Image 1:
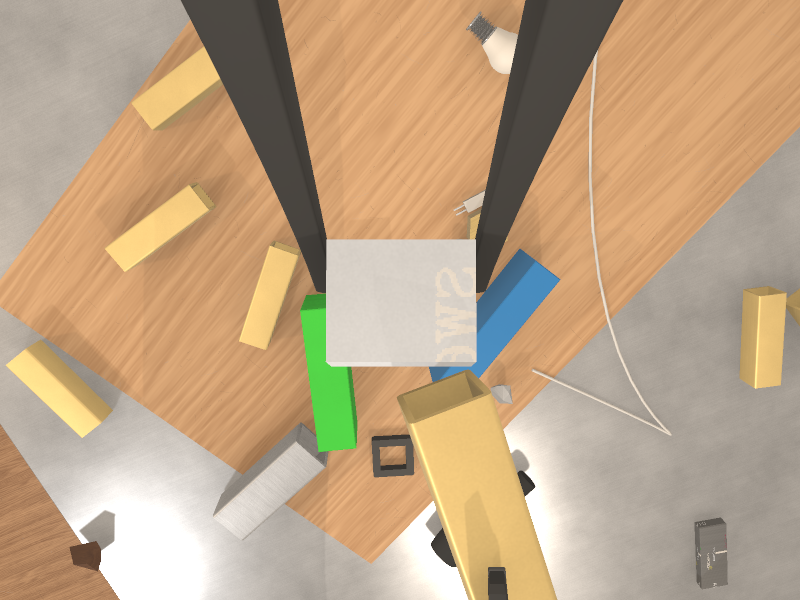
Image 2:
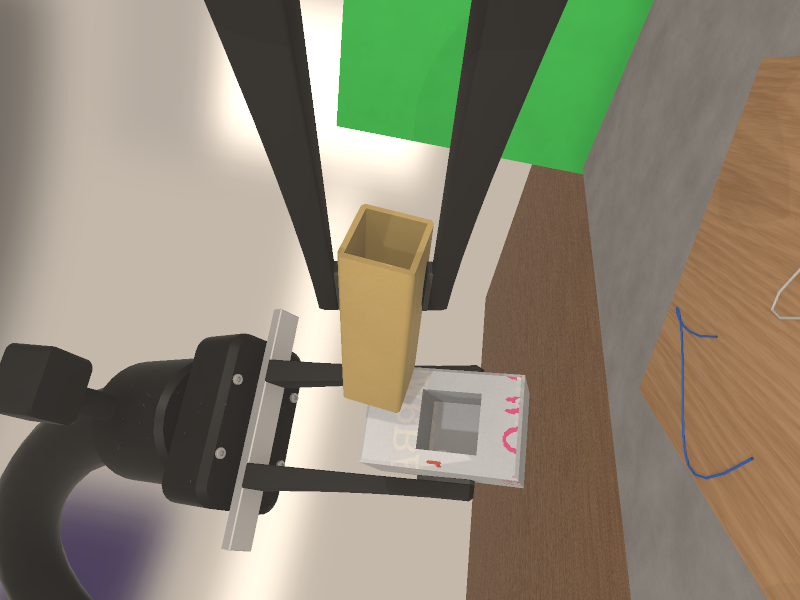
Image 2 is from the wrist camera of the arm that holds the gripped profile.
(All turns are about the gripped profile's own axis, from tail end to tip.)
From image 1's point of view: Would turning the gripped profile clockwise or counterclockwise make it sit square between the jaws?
Clockwise
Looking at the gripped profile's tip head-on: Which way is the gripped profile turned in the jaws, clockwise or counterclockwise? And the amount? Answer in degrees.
Counterclockwise, 18°
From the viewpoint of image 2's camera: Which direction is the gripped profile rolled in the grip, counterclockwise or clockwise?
Clockwise
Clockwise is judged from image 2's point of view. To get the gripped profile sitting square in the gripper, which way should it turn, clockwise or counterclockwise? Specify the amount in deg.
Counterclockwise, 18°
